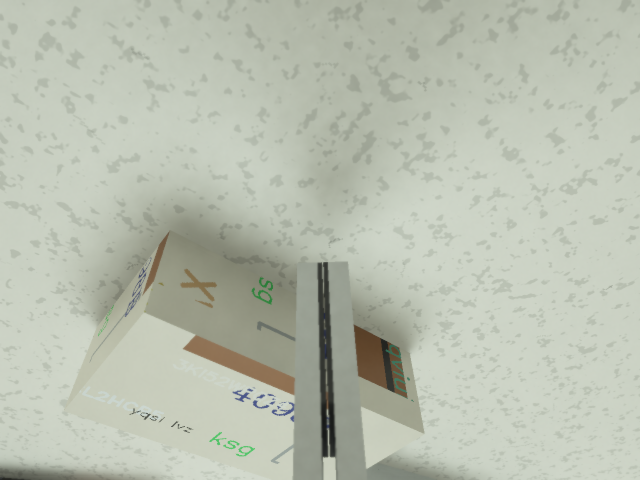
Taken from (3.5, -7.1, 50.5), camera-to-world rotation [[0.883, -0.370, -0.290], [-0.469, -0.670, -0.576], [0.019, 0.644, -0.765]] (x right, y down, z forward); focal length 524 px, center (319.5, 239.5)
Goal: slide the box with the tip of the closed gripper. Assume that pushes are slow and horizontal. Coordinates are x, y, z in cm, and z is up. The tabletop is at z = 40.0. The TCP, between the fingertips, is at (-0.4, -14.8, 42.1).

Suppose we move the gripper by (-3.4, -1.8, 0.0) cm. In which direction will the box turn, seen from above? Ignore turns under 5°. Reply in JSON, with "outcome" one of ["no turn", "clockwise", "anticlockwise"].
{"outcome": "anticlockwise"}

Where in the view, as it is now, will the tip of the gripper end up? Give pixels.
(242, 375)

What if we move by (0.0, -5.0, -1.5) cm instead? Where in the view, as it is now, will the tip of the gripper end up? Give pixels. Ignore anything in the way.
(397, 354)

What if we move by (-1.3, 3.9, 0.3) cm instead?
(167, 200)

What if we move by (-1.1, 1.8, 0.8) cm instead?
(235, 285)

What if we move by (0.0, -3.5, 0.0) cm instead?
(384, 372)

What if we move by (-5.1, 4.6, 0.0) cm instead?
(3, 239)

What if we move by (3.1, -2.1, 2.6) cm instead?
(513, 400)
